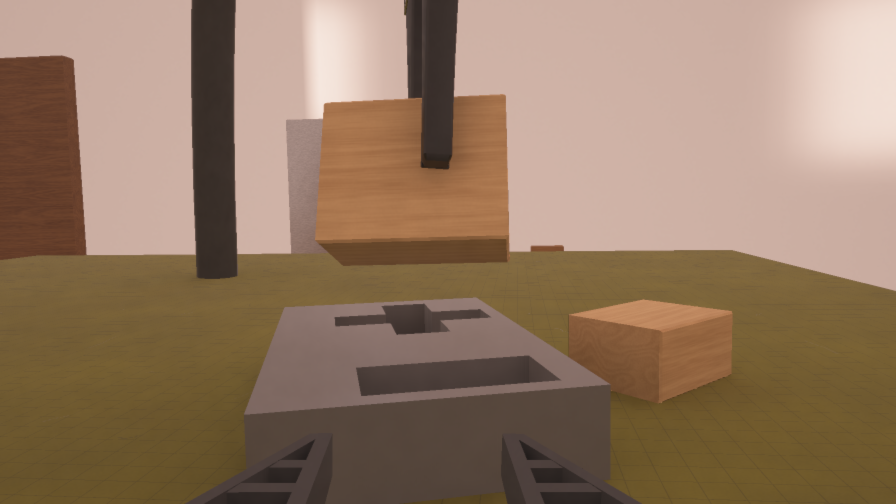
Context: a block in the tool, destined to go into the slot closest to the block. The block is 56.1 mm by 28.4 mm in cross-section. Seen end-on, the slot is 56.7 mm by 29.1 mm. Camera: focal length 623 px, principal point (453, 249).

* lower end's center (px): (418, 253)
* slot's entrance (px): (453, 373)
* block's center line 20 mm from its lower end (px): (419, 192)
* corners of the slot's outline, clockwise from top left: (355, 367), (528, 355), (561, 380), (361, 396)
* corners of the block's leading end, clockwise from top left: (318, 243), (506, 238), (507, 262), (343, 265)
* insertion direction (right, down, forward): [0.02, 1.00, 0.08]
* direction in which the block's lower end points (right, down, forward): [0.00, 0.96, -0.27]
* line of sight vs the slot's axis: 74°
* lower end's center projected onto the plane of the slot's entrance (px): (420, 366)
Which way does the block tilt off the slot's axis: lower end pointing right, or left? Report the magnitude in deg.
2° left
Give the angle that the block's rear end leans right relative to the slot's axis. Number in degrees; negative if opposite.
2
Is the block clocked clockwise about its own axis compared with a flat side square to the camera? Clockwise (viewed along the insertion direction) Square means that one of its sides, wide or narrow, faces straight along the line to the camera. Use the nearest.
yes
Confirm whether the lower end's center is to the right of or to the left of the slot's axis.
left
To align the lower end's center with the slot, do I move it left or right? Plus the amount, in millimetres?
10 mm right
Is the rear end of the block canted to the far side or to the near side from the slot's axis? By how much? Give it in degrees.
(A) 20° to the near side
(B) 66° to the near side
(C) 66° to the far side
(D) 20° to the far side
D
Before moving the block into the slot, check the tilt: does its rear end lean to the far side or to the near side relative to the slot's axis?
far side
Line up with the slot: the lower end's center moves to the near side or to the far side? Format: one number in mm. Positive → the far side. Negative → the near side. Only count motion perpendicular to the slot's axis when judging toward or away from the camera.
-8
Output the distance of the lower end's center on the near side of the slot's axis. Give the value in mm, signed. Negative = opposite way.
-8
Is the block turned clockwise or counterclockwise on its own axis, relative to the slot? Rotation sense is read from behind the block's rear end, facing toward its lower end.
clockwise
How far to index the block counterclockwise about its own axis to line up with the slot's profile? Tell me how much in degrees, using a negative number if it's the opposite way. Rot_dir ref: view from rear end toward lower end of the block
17
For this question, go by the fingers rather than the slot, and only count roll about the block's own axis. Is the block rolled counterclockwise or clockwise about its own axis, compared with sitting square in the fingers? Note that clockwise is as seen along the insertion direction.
clockwise
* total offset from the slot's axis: 13 mm
